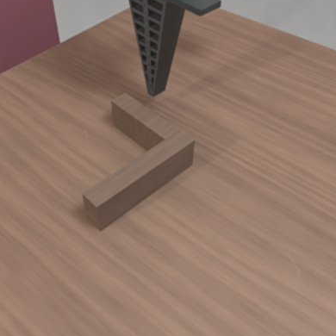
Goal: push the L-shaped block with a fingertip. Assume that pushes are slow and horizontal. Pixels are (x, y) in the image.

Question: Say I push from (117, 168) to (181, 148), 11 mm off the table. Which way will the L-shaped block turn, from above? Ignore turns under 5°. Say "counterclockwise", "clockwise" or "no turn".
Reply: no turn
